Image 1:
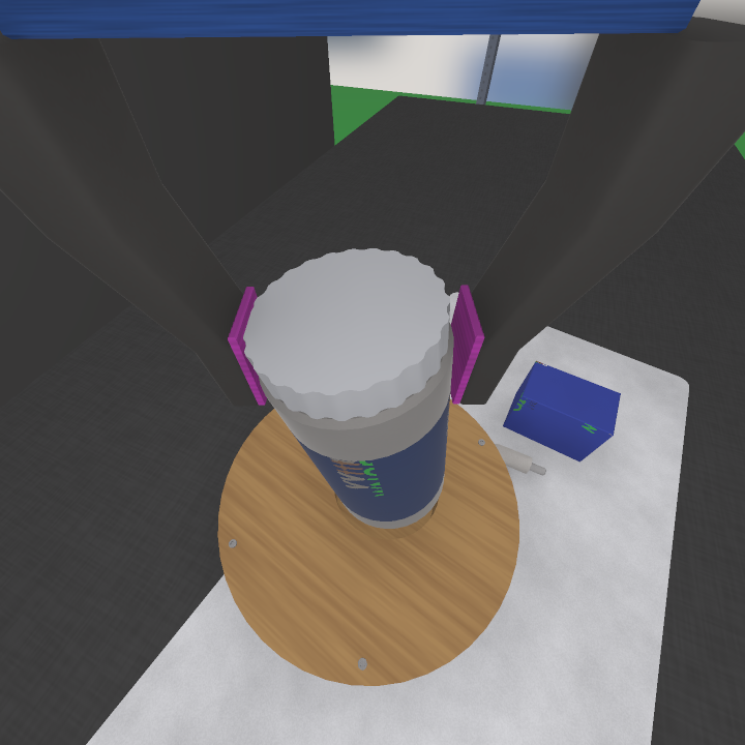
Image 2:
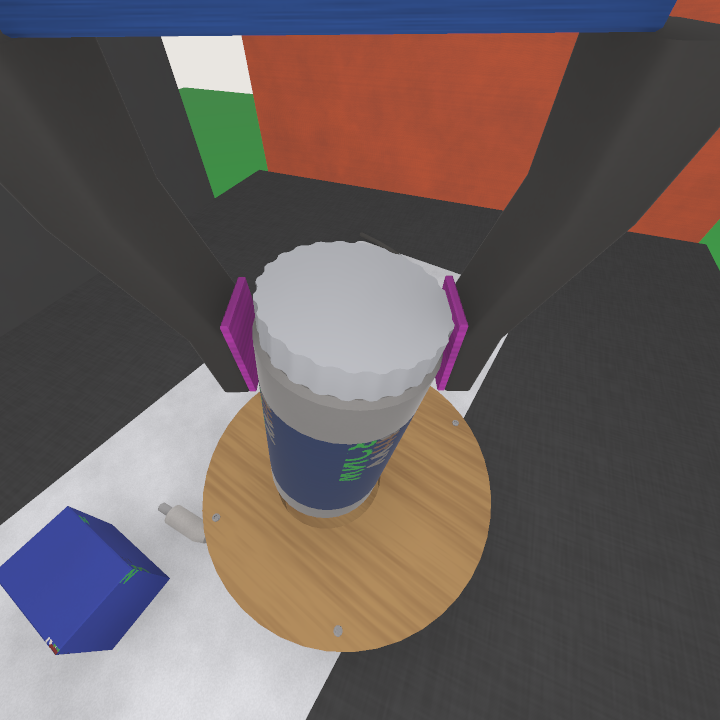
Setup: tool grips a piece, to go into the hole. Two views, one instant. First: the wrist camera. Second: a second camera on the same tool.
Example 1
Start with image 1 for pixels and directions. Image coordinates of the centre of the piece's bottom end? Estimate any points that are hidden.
[389, 472]
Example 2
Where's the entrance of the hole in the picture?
[386, 482]
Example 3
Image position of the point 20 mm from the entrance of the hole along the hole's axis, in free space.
[388, 469]
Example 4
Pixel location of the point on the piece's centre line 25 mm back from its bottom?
[383, 454]
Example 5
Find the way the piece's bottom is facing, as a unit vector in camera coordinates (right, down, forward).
[0.16, 0.59, 0.79]
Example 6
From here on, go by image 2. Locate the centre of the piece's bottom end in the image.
[325, 462]
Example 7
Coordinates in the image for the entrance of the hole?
[329, 472]
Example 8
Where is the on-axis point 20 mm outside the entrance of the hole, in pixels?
[326, 459]
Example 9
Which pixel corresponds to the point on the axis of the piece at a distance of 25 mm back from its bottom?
[329, 443]
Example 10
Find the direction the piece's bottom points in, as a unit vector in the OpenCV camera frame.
[-0.14, 0.63, 0.76]
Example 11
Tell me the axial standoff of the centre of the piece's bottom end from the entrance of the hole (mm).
16.1
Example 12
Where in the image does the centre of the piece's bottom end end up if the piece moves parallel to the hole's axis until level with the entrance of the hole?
[327, 472]
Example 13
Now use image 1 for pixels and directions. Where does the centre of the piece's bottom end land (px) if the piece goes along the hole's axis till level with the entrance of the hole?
[387, 482]
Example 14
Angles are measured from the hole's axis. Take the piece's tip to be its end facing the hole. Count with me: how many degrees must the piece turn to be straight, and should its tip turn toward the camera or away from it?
1.6 degrees, toward the camera.
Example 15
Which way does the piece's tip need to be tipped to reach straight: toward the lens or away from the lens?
Toward the lens, by 1.6°.
